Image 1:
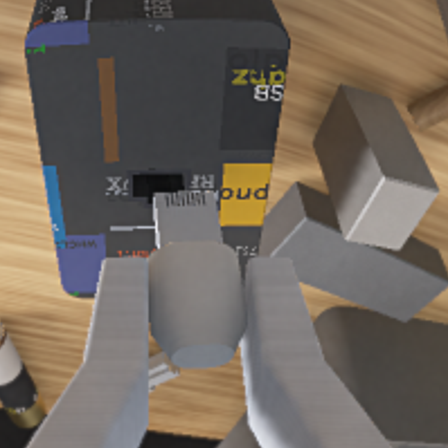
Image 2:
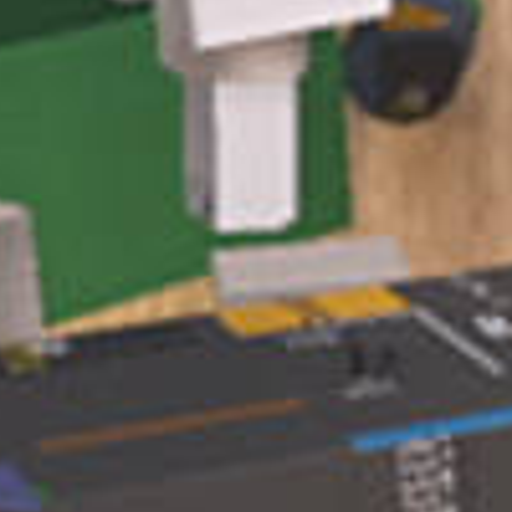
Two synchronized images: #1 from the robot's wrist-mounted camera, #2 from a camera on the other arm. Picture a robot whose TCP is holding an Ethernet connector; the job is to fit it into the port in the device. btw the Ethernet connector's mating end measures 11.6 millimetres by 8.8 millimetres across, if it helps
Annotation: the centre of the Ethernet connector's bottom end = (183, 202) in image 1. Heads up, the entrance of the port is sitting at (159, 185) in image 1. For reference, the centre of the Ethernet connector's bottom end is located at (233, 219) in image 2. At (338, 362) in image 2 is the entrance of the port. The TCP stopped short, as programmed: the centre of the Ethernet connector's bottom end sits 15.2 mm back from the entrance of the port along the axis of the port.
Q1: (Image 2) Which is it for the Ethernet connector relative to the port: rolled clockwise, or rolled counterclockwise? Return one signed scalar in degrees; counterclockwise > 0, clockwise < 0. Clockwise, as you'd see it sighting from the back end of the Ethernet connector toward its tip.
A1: 0
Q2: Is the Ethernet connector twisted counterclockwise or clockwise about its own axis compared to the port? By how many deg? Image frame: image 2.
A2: 0 degrees
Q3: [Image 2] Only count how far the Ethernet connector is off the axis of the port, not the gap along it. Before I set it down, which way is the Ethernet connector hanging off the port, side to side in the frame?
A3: Left
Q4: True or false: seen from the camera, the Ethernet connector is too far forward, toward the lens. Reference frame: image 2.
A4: False
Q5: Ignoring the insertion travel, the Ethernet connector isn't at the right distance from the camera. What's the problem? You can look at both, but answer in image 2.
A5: It's too far from the camera.
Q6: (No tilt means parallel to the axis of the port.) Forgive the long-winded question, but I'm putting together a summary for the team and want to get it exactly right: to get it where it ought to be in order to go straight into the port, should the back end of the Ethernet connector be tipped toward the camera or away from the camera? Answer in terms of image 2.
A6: Toward
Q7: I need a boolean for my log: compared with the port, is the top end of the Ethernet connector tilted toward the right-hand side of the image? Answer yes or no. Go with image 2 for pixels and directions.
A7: yes
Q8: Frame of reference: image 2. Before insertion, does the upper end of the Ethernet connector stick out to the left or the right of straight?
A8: right
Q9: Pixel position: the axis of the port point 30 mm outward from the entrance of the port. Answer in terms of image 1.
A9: (165, 286)
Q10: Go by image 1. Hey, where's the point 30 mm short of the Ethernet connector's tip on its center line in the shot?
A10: (199, 331)
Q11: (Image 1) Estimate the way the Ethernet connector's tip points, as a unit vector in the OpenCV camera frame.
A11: [-0.04, -0.85, 0.52]
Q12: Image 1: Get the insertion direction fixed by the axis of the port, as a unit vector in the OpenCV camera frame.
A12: [-0.01, -0.80, 0.60]
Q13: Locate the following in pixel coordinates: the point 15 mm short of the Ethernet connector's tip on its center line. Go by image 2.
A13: (232, 69)
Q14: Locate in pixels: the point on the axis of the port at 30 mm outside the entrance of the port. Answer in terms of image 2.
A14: (314, 70)
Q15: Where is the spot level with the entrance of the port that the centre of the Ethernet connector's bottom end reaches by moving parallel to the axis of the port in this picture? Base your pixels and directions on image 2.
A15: (247, 364)
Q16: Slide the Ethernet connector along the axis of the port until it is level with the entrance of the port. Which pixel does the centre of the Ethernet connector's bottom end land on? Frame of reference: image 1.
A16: (178, 155)
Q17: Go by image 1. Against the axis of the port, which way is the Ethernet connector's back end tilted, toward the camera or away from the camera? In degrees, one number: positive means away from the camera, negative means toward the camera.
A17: 5
